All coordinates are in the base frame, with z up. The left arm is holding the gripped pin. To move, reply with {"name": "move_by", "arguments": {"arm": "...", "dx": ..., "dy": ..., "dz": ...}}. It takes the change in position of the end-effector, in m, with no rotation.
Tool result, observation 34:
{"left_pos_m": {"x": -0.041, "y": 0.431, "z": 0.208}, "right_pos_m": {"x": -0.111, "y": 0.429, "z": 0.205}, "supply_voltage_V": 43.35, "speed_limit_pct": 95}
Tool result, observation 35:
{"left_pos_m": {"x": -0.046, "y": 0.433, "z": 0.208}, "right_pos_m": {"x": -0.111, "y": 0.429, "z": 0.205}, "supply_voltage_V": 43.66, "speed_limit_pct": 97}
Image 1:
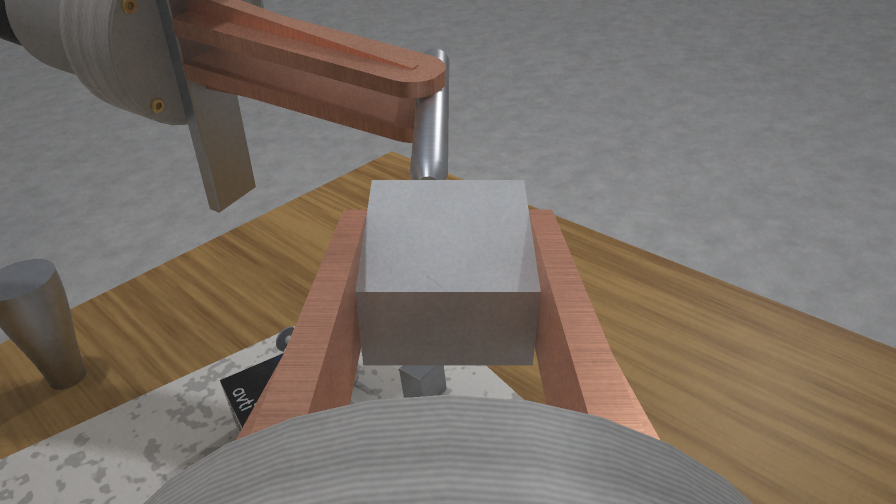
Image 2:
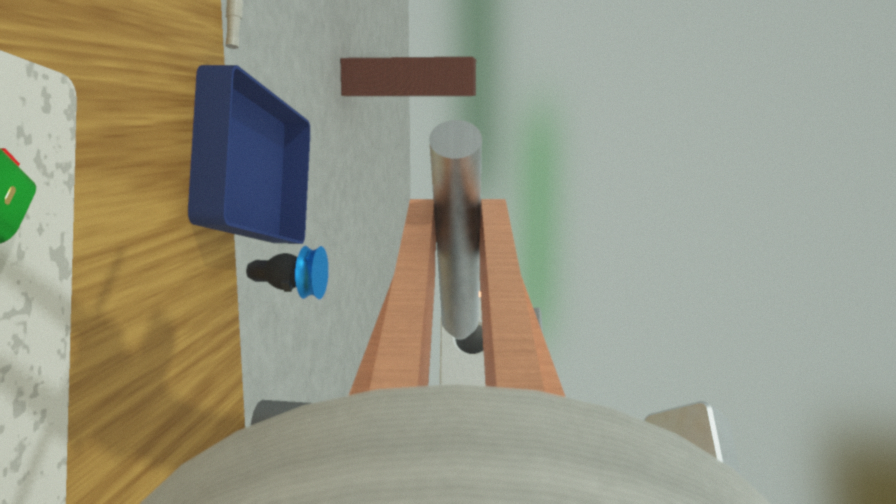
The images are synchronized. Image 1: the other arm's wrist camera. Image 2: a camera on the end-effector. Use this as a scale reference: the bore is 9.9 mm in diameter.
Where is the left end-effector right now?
{"x": -0.046, "y": 0.433, "z": 0.208}
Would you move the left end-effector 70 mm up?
{"name": "move_by", "arguments": {"arm": "left", "dx": 0.000, "dy": 0.000, "dz": 0.070}}
